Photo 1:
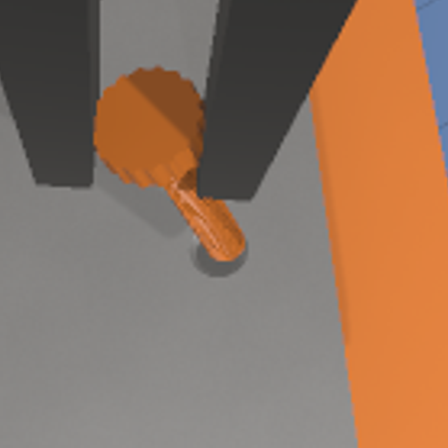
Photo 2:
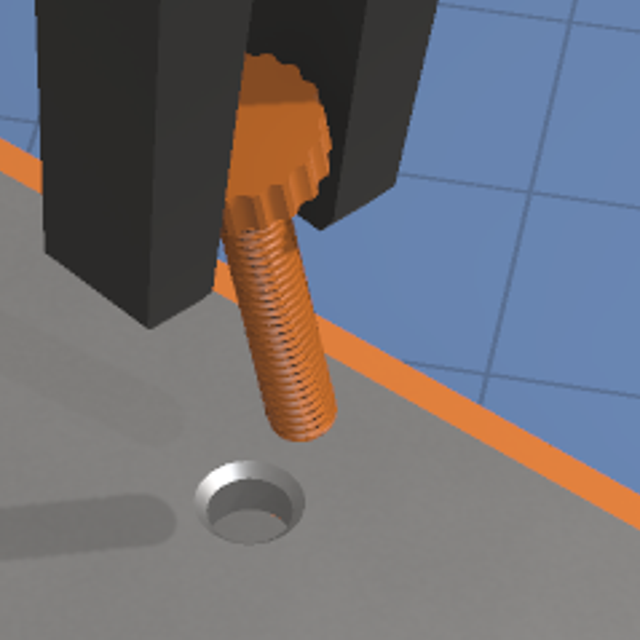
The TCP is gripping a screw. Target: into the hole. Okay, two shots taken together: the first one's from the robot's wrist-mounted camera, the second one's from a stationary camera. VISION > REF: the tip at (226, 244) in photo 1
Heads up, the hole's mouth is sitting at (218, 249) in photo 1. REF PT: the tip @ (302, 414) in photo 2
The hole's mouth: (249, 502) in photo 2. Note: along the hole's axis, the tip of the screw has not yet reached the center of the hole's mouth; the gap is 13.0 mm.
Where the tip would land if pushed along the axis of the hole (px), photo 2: (302, 518)
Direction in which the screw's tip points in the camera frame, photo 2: [0.14, 0.61, 0.78]
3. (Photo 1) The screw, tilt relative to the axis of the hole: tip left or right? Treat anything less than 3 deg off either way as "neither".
Right
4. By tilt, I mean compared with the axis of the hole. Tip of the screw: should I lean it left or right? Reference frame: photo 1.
Left.
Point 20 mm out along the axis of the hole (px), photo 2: (248, 340)
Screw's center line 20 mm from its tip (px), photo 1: (190, 188)
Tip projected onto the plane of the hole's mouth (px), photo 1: (229, 275)
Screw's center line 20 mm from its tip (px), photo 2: (268, 277)
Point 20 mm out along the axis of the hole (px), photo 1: (212, 196)
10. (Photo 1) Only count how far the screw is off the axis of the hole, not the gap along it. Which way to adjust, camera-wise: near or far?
Far.
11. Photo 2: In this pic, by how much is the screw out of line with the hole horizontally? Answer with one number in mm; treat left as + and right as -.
-4.4 mm
